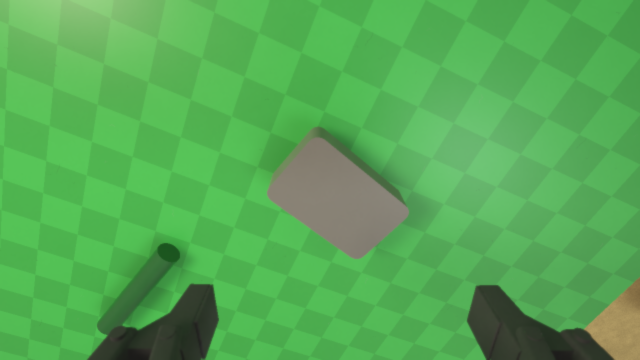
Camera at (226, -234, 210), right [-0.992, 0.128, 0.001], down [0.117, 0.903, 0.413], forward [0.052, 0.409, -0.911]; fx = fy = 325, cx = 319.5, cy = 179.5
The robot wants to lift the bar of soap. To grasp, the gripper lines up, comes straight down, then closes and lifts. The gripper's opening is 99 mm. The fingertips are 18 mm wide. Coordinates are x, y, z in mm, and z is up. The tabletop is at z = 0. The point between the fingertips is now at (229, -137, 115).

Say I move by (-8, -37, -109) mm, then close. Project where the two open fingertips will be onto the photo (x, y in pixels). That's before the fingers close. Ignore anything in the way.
(262, 130) and (415, 131)

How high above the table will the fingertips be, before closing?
6 mm

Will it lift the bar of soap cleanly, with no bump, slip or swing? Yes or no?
No

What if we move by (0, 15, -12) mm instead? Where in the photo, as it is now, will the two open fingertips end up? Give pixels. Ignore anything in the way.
(232, 307) and (457, 308)

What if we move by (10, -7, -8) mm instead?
(194, 276) and (439, 278)

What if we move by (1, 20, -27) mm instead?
(240, 292) and (442, 293)

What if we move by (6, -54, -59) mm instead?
(210, 129) and (413, 131)

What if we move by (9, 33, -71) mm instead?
(249, 258) and (406, 259)

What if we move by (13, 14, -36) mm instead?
(218, 271) and (412, 272)

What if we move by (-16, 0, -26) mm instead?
(265, 256) and (481, 257)

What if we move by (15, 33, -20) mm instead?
(216, 324) and (419, 325)
